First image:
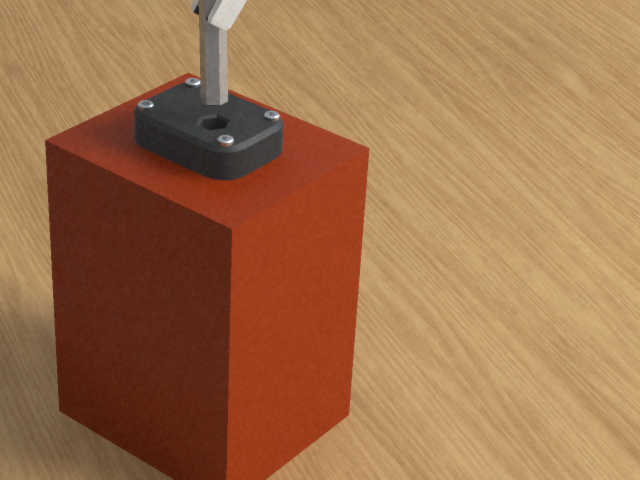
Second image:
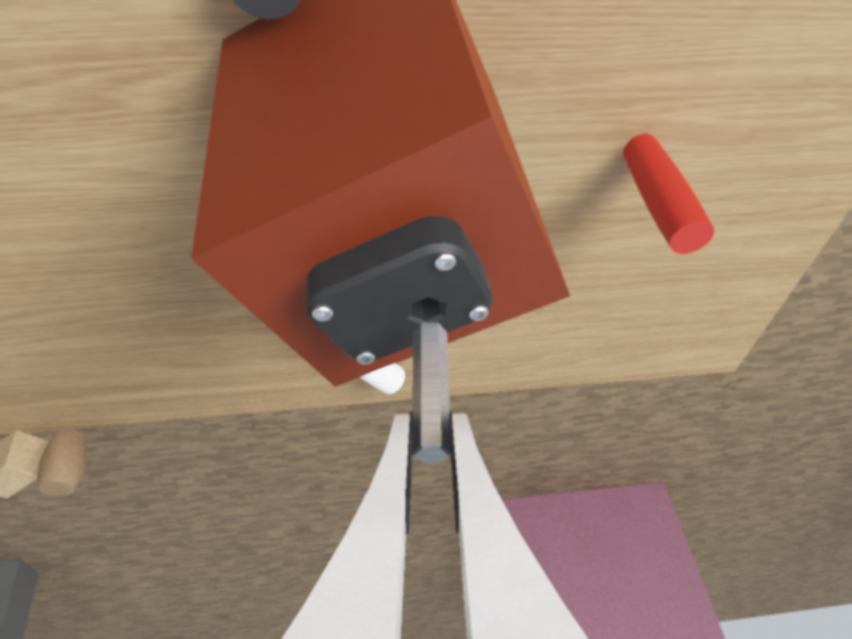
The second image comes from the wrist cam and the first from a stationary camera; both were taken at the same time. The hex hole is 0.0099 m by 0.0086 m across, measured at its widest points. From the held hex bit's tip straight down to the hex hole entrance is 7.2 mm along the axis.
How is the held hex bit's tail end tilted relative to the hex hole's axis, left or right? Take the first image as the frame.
left
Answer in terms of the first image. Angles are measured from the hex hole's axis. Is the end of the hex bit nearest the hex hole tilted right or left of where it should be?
right
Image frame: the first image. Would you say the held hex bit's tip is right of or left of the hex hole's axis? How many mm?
0.2 mm right
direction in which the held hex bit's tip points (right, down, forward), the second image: [-0.01, -0.75, 0.66]
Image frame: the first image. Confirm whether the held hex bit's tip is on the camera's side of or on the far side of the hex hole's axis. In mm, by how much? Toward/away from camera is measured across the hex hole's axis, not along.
0.3 mm to the far side
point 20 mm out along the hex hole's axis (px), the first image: (214, 67)
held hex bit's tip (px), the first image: (214, 102)
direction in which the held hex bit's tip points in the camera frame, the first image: [-0.01, 0.90, 0.43]
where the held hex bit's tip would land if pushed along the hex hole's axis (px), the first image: (214, 121)
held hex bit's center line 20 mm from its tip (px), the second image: (430, 393)
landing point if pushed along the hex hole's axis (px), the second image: (426, 310)
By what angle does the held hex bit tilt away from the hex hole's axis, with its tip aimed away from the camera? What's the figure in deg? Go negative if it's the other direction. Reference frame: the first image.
-7
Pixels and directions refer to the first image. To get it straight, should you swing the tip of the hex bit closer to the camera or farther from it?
farther
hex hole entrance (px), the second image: (426, 311)
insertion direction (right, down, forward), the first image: [-0.05, 0.84, 0.54]
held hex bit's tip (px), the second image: (429, 331)
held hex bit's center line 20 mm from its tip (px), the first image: (213, 44)
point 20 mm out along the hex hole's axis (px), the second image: (437, 370)
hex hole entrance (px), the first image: (213, 122)
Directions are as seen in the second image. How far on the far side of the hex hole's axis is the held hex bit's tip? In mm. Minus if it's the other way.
-0.3
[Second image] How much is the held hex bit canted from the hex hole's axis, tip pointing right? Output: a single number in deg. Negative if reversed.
7
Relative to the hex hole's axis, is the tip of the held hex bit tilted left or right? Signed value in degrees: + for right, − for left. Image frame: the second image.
7
